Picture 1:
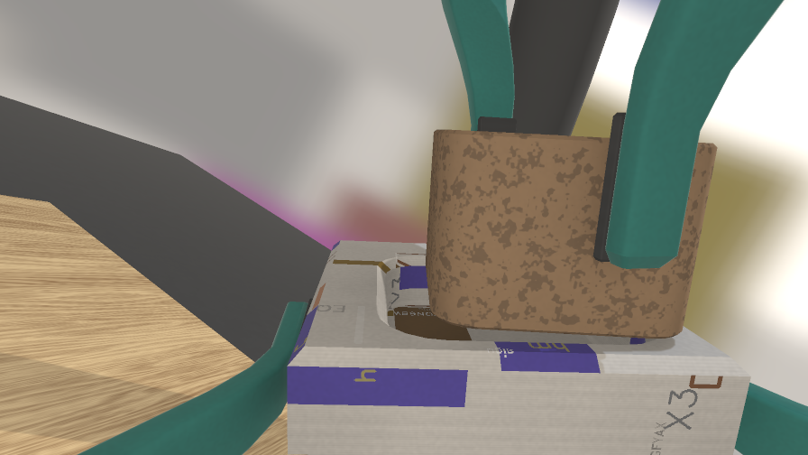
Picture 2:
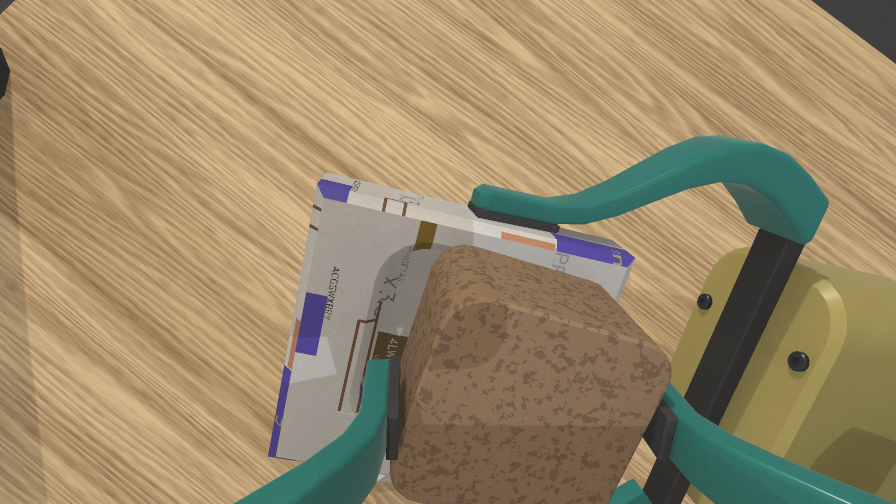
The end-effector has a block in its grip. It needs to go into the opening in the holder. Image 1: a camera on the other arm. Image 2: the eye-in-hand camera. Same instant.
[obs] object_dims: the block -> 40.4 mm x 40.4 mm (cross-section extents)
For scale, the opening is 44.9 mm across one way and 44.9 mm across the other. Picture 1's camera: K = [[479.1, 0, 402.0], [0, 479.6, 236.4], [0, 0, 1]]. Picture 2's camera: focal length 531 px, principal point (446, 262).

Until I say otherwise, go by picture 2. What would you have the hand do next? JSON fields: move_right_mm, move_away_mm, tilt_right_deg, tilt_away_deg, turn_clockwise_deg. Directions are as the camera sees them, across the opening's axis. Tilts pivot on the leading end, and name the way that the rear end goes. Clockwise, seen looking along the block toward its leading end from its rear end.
{"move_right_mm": -7.3, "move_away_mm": 1.9, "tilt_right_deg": 0, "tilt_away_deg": 0, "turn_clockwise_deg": -4}
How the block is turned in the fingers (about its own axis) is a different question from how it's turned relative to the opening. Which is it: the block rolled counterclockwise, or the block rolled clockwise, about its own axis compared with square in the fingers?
Clockwise
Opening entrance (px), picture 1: (497, 289)
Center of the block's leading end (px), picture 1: (532, 291)
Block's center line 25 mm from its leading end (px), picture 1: (547, 158)
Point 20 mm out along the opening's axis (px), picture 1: (507, 191)
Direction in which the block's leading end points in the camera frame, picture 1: [-0.05, 0.97, 0.22]
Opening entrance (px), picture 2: (470, 358)
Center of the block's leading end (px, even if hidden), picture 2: (500, 346)
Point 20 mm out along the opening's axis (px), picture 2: (481, 410)
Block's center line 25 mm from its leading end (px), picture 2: (524, 413)
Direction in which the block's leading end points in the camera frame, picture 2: [-0.07, -0.32, 0.94]
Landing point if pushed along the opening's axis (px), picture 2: (499, 342)
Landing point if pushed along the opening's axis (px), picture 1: (531, 299)
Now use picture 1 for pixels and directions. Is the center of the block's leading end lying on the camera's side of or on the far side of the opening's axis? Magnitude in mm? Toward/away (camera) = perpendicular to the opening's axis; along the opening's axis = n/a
Camera's side, 3.6 mm
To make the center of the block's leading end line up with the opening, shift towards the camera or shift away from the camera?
Away
